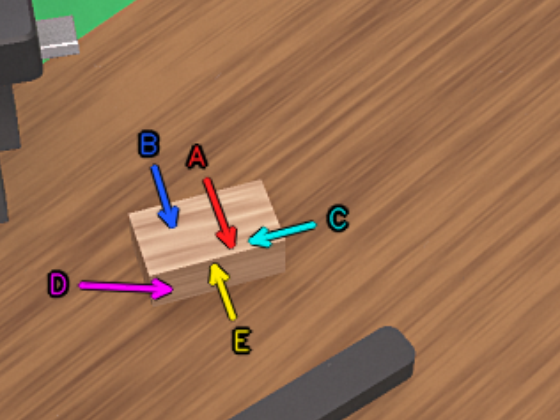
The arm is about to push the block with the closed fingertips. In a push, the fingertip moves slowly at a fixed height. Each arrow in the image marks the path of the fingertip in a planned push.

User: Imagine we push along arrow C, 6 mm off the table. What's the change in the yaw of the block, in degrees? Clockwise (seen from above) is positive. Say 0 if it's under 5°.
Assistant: 0
